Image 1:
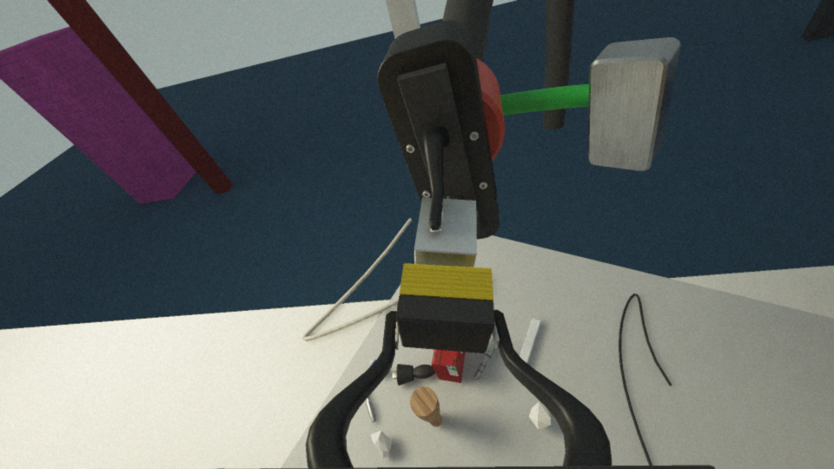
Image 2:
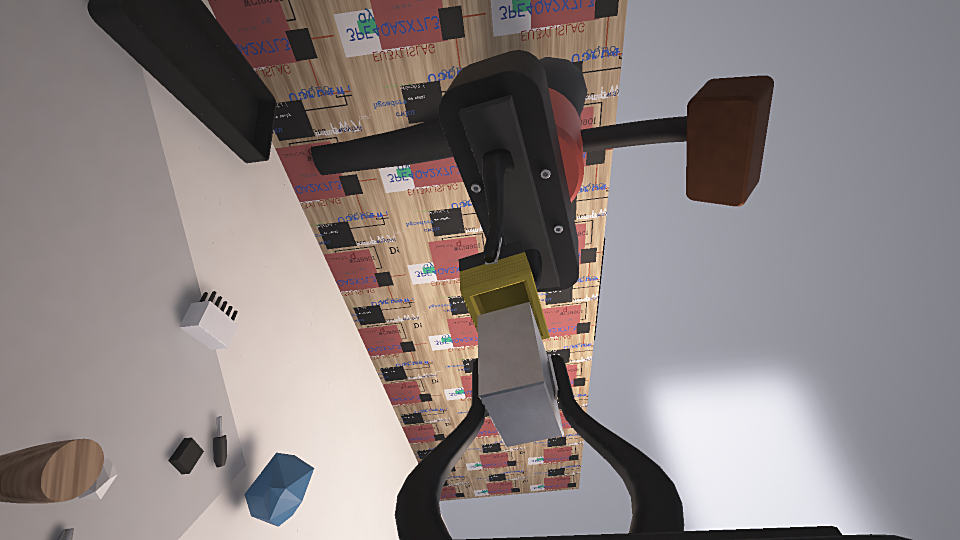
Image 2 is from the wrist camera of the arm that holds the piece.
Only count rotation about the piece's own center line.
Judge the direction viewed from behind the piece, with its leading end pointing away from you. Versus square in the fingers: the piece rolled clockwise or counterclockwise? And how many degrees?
16° counterclockwise
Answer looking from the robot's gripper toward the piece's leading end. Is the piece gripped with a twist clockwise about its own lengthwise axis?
No
